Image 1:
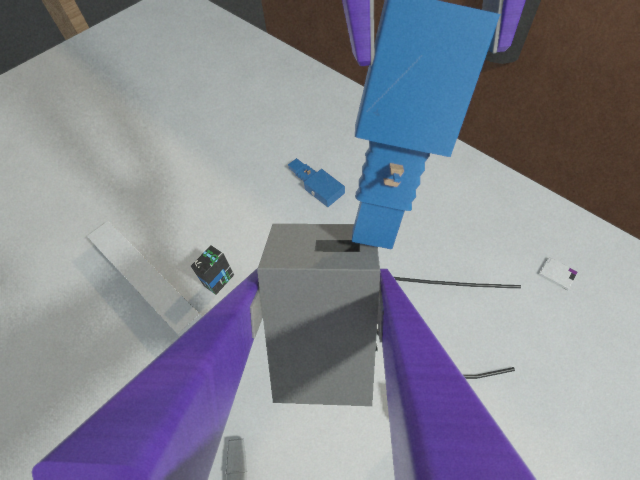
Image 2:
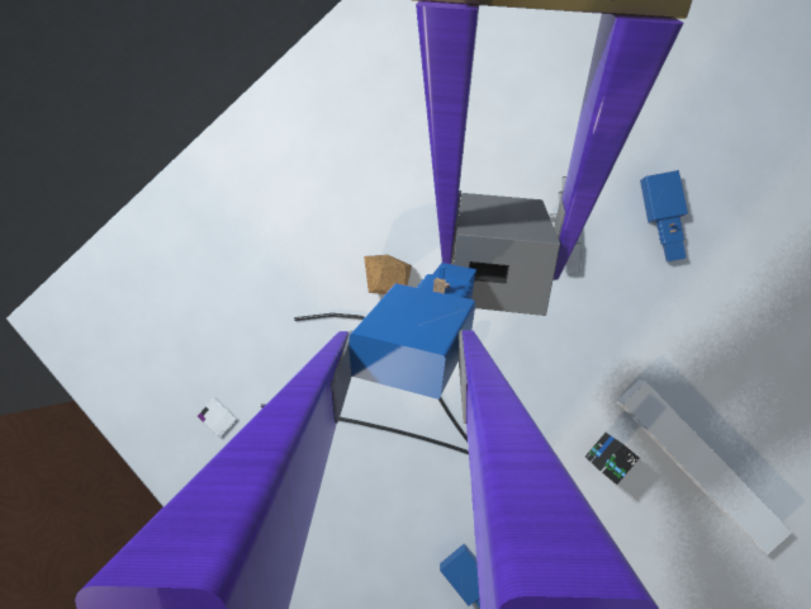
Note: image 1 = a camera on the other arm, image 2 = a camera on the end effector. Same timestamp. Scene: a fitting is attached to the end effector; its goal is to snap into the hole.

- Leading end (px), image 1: (371, 241)
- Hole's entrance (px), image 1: (337, 245)
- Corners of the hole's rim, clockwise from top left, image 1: (316, 239), (359, 240), (360, 252), (314, 251)
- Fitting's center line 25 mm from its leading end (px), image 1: (391, 174)
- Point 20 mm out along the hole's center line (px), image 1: (337, 192)
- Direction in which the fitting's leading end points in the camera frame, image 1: [-0.18, 0.84, 0.51]
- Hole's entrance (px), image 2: (488, 272)
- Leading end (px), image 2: (457, 273)
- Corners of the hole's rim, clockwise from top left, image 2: (469, 261), (509, 265), (506, 283), (467, 279)
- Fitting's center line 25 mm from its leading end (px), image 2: (441, 298)
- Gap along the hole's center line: 1.5 mm
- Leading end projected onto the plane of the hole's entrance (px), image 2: (458, 271)
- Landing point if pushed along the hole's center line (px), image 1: (371, 244)

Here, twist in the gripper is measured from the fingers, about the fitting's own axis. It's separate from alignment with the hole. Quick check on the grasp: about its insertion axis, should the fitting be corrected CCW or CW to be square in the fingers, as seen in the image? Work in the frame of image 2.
CCW

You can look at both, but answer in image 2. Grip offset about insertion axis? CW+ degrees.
+6.8°

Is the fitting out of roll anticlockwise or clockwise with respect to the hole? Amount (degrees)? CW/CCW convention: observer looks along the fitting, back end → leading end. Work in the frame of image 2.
1.2 degrees clockwise

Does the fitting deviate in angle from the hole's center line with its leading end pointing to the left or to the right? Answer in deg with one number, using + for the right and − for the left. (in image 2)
11.8

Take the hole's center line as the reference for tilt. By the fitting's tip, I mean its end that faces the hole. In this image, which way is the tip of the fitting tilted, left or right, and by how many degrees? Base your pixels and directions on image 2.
Right, 11.8 degrees

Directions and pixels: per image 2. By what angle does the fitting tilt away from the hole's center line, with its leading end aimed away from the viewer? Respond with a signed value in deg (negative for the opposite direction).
1.0

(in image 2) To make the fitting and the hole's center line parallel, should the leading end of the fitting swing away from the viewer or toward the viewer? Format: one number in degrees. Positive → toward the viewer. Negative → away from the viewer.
1.0

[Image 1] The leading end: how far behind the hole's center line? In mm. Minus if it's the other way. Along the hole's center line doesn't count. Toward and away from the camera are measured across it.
1.2

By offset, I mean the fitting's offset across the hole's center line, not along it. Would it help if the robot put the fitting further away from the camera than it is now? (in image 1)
No
